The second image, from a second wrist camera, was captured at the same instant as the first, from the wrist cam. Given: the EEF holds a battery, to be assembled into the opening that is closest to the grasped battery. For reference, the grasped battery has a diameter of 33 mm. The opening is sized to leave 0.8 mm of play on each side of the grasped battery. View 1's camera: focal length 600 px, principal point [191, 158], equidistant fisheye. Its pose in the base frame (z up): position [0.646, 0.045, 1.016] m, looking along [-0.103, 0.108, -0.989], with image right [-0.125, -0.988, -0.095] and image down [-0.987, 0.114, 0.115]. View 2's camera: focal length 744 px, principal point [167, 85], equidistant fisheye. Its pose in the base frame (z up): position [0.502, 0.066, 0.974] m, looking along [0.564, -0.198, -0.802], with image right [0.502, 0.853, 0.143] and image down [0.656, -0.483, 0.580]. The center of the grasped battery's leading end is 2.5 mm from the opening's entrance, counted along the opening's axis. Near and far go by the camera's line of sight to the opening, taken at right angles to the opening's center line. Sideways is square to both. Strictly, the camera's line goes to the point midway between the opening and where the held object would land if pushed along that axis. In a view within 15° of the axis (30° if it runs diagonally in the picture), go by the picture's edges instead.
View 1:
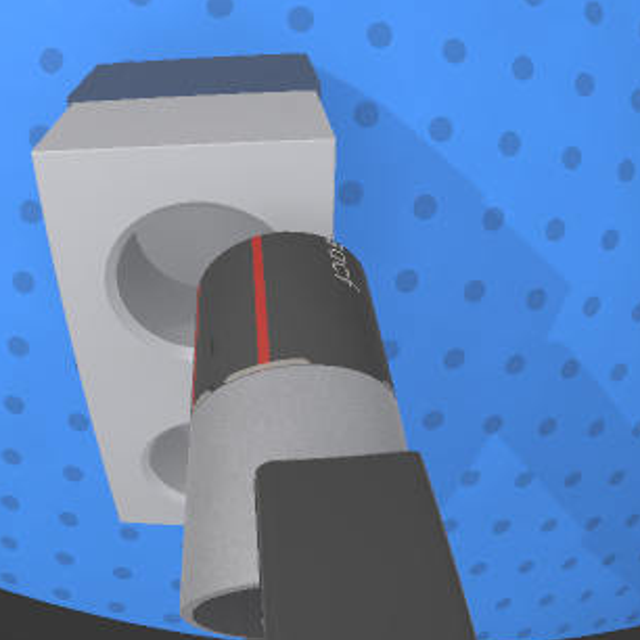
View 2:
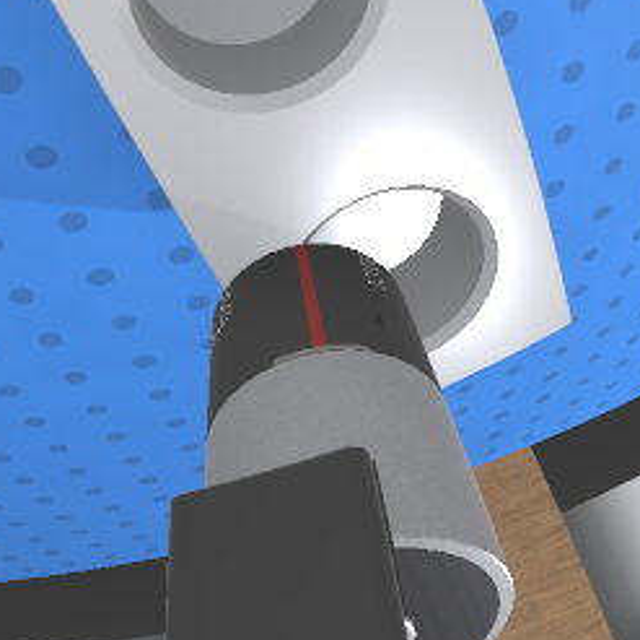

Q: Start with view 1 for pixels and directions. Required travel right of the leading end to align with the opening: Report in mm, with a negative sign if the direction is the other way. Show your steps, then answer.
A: Leading end at [282, 297], opening at [201, 289]
Gap along the axis ≈ 2.5 mm
Pushed straight in, it lands at [281, 289]
Its miss has a component of 80.9 px right
Scale that way ≈ 5.1 px/mm
Offset = 80.9 / 5.1 = 15.9 mm
Answer: -15.9

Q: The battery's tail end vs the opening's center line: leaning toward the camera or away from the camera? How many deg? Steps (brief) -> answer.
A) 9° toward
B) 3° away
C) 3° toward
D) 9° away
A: If it were straight, the battery would be seen about 36° from end-on
It's seen about 45° from end-on
Its tail end leans 45 - 36 = 9° away from the camera, so its leading end points toward the camera
Answer: D
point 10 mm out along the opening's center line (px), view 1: [197, 320]
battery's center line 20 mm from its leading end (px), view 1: [290, 378]
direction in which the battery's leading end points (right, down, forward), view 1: [0.04, -0.52, 0.85]
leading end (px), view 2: [309, 329]
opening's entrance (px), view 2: [394, 284]
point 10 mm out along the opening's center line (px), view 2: [410, 321]
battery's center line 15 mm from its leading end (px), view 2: [319, 382]
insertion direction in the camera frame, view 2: [-0.02, -0.37, 0.93]
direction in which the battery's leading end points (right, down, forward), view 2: [0.07, -0.25, 0.97]
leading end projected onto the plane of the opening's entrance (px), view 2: [307, 320]
